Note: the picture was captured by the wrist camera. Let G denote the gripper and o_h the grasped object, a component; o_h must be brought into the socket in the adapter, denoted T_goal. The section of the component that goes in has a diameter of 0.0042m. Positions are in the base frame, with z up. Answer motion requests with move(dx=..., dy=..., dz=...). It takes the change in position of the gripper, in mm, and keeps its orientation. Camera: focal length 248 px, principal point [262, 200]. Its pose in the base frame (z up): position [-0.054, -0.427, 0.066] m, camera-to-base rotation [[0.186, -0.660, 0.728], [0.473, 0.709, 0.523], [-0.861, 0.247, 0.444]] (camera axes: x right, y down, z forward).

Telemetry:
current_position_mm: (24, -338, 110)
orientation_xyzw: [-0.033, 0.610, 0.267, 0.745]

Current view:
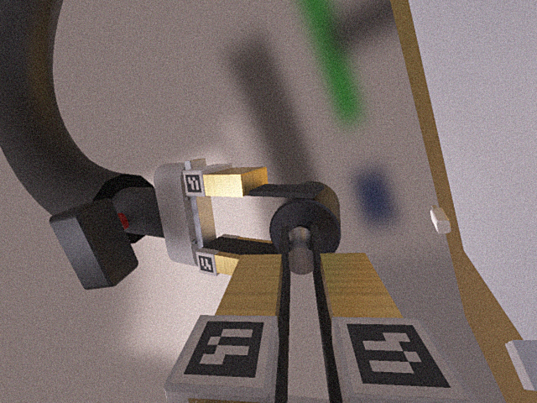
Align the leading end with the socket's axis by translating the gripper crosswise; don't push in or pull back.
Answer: move(dx=0, dy=0, dz=0)
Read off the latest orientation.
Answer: [-0.033, 0.610, 0.267, 0.745]
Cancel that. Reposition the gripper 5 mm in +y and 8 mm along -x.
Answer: move(dx=-8, dy=5, dz=0)
